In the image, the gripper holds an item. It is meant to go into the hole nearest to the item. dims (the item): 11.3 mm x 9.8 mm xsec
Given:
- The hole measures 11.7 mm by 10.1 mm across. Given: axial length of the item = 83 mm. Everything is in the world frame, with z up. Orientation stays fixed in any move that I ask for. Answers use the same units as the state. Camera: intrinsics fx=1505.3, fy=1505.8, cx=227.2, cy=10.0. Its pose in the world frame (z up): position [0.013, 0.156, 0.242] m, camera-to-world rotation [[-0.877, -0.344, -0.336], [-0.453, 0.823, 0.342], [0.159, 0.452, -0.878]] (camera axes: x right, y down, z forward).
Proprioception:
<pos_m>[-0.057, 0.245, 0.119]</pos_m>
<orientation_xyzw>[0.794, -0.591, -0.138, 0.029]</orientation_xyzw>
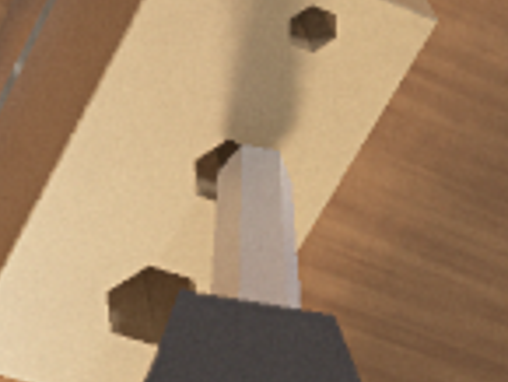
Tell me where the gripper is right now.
[-0.057, 0.245, 0.119]
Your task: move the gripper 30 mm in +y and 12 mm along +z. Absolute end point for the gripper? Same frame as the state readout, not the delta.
[-0.057, 0.275, 0.131]
